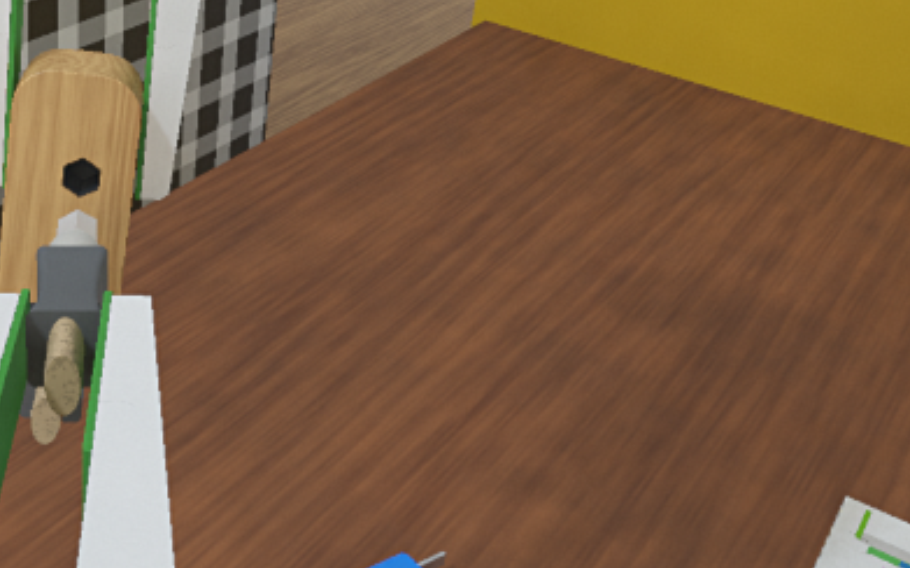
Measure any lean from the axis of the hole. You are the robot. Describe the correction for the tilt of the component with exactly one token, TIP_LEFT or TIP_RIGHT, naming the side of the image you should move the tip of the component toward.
TIP_RIGHT
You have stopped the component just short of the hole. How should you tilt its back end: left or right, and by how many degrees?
Left, 2°
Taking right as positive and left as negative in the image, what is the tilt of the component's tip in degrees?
-2°
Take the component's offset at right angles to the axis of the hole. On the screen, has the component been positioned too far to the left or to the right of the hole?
It has been positioned too far to the right.
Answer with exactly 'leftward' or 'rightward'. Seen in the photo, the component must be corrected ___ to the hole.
leftward
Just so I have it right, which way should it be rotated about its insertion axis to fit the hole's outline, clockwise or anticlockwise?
Clockwise
